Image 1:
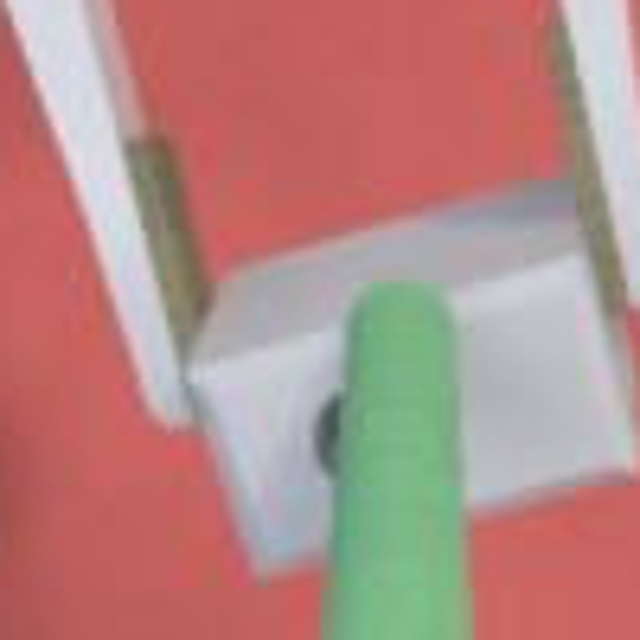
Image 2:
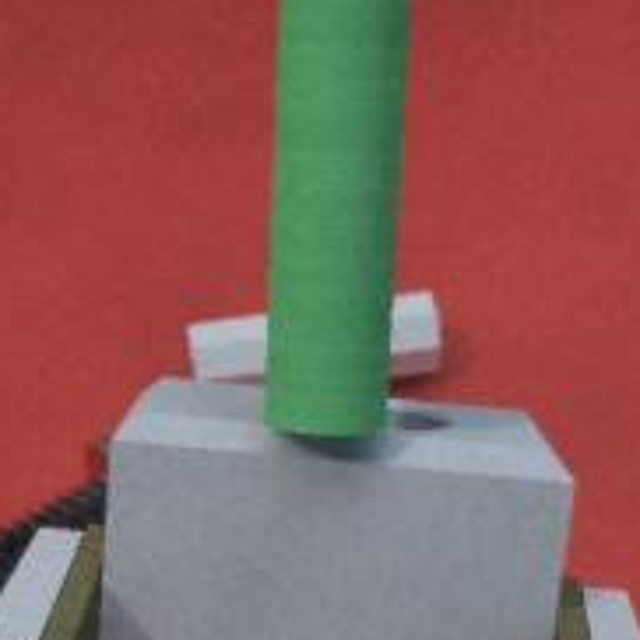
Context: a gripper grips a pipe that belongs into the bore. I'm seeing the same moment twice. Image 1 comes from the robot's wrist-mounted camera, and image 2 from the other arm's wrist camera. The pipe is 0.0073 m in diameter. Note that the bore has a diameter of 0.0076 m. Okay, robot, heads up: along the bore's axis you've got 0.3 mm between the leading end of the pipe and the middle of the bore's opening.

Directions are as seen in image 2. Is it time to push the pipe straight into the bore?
Not yet. Tilt the pipe's back end 3° to the right, pivoting on its leading end. Shift the pipe 4 mm to the right and 7 mm away from the viewer. Then guide it straight in.

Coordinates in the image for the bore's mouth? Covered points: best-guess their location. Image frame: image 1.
[369, 442]

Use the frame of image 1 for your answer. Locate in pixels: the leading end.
[401, 334]

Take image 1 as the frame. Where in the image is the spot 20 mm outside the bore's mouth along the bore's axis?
[347, 543]

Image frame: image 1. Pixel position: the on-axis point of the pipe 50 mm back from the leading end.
[397, 617]

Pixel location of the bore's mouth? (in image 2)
[391, 415]

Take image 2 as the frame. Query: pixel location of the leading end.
[324, 424]

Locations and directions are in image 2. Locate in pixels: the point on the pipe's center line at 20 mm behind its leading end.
[341, 76]

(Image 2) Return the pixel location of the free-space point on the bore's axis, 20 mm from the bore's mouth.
[427, 92]

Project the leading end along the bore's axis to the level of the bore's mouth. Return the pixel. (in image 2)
[324, 429]

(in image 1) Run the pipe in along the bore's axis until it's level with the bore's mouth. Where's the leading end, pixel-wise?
[401, 332]
